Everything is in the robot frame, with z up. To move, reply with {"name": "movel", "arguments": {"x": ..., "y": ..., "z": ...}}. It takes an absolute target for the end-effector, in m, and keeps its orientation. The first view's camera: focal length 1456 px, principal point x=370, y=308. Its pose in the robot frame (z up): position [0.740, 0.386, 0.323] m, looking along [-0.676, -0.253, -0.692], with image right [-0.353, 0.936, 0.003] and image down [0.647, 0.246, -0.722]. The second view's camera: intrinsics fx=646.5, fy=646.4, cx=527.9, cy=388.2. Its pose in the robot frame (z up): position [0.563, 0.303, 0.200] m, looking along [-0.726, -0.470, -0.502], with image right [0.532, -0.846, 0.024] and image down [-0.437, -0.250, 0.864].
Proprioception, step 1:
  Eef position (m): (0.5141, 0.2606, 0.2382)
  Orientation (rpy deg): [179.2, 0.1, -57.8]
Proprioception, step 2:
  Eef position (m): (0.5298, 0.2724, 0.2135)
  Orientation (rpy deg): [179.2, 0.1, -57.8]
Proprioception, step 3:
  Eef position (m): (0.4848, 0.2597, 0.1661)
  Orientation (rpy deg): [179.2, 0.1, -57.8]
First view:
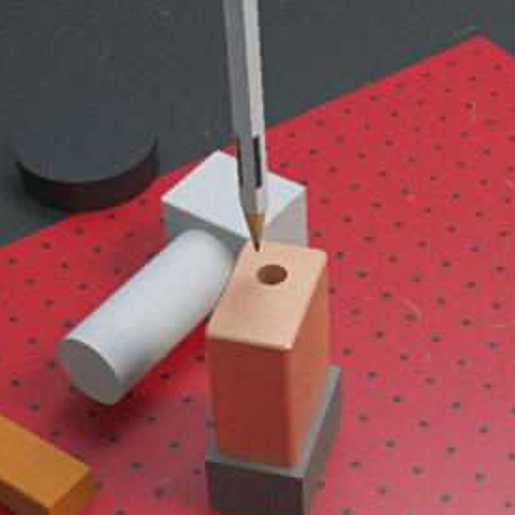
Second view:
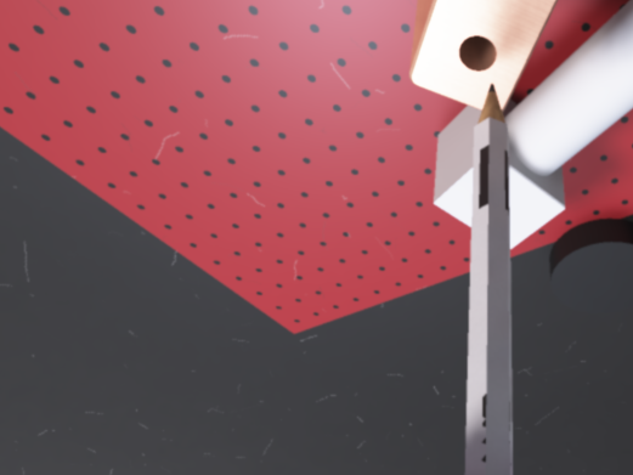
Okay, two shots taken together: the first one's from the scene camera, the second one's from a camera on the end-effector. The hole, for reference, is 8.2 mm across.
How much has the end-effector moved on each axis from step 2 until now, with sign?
(-0.0450, -0.0127, -0.0474)
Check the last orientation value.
[179.2, 0.1, -57.8]
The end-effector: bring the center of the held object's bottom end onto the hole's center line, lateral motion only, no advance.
{"name": "movel", "arguments": {"x": 0.4862, "y": 0.2641, "z": 0.1661}}
